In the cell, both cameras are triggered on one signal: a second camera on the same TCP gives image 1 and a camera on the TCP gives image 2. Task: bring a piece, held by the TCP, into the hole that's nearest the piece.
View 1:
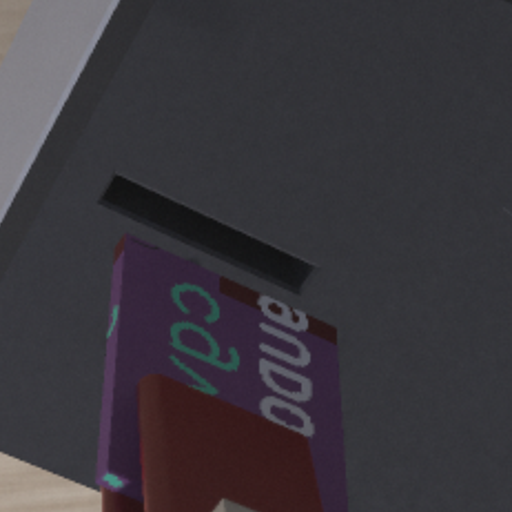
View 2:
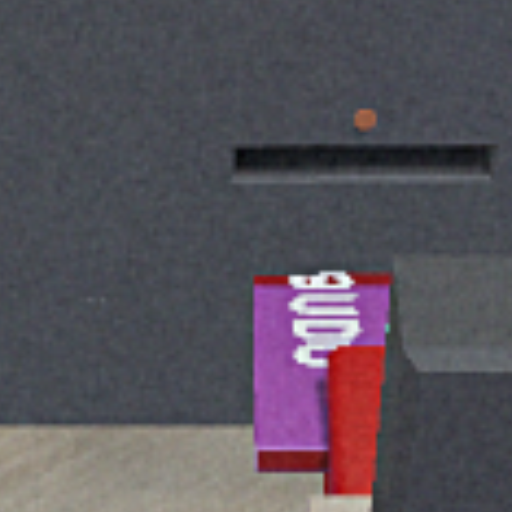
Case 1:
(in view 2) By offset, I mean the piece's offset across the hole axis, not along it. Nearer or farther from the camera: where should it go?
nearer
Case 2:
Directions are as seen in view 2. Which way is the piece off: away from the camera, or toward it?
away
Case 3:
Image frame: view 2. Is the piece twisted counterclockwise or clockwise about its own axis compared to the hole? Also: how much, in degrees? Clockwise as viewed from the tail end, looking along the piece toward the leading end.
0 deg
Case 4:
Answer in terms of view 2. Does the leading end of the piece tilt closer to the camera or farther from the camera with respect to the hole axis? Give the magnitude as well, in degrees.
9 deg farther
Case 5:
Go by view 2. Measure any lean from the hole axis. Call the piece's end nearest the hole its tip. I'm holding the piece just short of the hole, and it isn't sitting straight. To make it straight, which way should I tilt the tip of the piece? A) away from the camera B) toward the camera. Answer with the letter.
B
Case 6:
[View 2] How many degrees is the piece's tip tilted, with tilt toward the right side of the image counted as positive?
-2°
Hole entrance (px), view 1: (210, 235)
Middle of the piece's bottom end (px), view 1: (226, 287)
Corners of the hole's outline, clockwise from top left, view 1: (116, 176), (315, 268), (299, 291), (101, 200)
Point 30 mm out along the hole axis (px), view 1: (235, 396)
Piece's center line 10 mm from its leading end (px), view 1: (226, 354)
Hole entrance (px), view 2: (361, 163)
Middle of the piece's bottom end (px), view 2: (383, 283)
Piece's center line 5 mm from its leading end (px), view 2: (387, 307)
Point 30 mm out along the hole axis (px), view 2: (377, 341)
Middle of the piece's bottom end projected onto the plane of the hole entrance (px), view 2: (374, 191)
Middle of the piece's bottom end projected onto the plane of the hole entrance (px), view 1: (213, 205)
